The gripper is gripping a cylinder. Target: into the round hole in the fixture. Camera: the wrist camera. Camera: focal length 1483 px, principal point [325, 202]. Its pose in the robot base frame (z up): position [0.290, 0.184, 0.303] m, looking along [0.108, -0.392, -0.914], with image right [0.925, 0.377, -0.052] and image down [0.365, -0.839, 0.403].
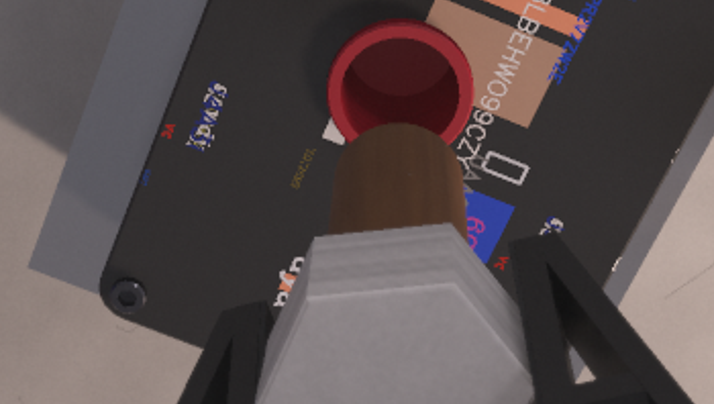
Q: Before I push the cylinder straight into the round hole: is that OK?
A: Yes. It's lined up and straight, so slide it straight in.
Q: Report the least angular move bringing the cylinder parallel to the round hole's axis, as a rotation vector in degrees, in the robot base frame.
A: [0, 0, 0]
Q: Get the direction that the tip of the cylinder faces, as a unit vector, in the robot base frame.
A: [0.00, 0.00, -1.00]
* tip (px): [398, 183]
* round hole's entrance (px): [399, 94]
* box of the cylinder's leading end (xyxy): [333, 123, 463, 241]
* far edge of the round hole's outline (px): [398, 150]
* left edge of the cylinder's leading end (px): [333, 182]
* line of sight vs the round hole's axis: 19.6 degrees
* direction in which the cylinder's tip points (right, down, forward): [0.05, -0.40, 0.91]
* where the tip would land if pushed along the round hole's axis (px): [399, 94]
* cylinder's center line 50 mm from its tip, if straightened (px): [395, 372]
